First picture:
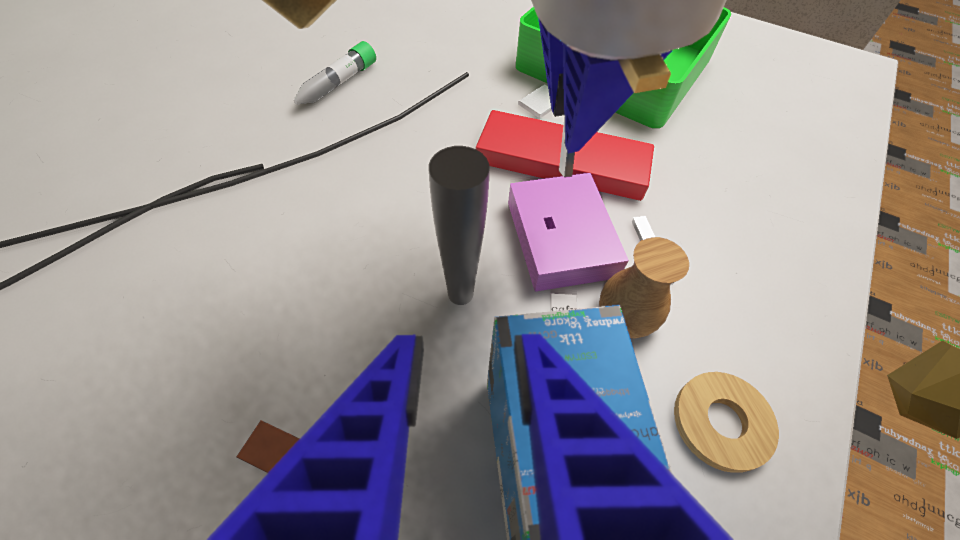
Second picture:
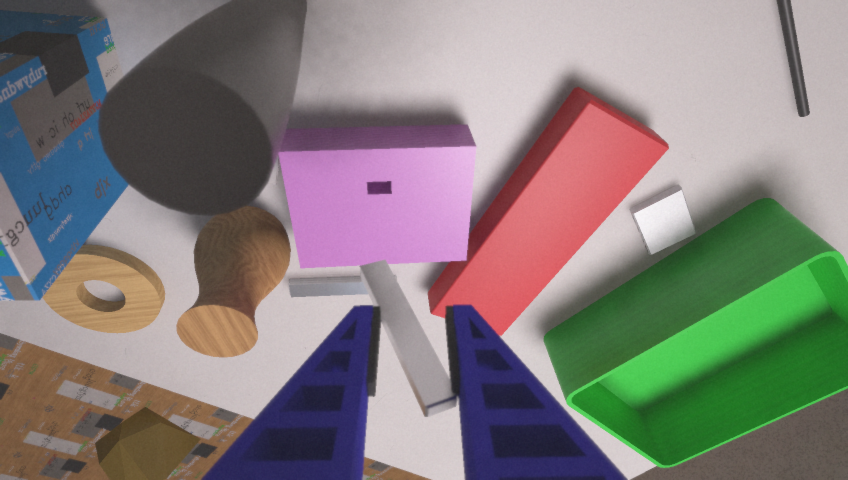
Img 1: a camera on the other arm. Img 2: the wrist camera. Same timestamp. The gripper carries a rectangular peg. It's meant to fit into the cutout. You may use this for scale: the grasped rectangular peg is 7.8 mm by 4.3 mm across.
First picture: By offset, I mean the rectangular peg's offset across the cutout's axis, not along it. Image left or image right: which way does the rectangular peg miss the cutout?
Image right
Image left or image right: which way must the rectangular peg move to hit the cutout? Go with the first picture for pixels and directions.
Image left
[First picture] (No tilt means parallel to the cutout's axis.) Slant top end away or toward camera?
toward
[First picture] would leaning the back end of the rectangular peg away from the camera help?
no
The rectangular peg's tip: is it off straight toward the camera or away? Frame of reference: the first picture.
Toward, by 16°.
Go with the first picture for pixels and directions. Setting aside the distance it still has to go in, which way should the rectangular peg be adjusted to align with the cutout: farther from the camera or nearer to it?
Farther
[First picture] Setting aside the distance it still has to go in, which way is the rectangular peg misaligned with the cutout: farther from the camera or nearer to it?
Nearer
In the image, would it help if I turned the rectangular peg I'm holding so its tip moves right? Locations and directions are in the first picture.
No
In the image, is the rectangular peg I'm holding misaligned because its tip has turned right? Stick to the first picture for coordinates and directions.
Yes
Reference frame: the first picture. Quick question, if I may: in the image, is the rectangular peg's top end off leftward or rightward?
It is off 7° leftward.
